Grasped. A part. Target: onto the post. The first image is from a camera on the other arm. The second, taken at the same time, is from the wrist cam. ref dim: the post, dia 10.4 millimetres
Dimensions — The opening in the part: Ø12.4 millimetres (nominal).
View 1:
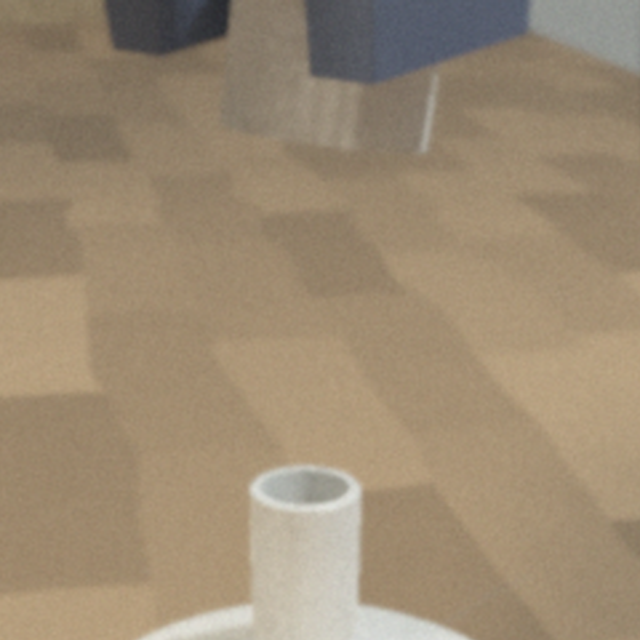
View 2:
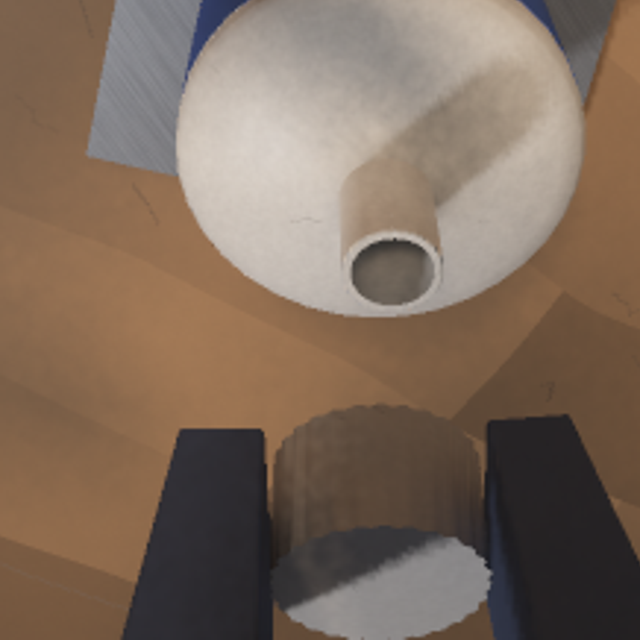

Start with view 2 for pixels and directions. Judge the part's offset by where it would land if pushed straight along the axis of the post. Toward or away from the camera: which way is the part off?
Toward the camera
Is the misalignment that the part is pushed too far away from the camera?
No
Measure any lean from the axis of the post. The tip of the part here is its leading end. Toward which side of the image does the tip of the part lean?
Right
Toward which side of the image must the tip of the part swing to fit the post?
Left
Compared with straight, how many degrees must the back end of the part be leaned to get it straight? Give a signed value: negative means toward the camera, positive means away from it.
-8.9°
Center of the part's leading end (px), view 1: [323, 136]
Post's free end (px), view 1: [305, 487]
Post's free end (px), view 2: [392, 272]
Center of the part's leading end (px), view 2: [376, 467]
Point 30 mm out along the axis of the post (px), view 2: [410, 464]
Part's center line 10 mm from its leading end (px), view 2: [379, 562]
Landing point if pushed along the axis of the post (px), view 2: [364, 266]
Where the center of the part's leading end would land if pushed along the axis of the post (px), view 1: [319, 498]
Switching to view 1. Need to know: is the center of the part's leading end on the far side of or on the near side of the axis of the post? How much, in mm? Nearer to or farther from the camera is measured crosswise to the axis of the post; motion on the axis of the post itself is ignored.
Near side, 3 mm
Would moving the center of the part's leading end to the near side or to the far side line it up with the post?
Far side
